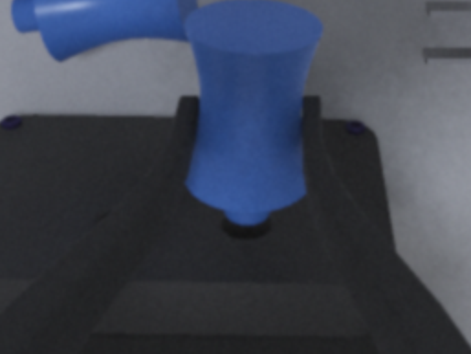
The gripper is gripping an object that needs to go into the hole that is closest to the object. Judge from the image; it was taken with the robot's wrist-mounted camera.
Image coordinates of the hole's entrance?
(246,222)
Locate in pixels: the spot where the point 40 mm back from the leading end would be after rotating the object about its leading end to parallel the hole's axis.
(246,31)
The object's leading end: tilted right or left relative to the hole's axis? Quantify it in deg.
left, 2°
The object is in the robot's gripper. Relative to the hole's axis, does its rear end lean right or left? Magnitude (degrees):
right, 2°
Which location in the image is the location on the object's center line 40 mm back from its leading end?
(254,30)
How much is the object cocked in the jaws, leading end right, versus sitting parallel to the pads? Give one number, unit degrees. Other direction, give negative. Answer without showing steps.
-3
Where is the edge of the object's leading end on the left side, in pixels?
(225,211)
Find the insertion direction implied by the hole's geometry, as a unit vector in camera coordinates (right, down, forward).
[-0.02, 0.93, 0.37]
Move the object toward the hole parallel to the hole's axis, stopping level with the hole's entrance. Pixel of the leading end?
(247,250)
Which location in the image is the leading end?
(247,211)
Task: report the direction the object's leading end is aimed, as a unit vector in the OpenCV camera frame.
[-0.05, 0.93, 0.36]
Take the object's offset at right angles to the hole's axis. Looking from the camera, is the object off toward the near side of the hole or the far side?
Near side
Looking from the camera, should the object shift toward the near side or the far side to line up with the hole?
Far side
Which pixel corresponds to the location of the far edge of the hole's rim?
(246,207)
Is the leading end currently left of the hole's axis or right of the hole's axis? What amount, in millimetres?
right, 0.1 mm
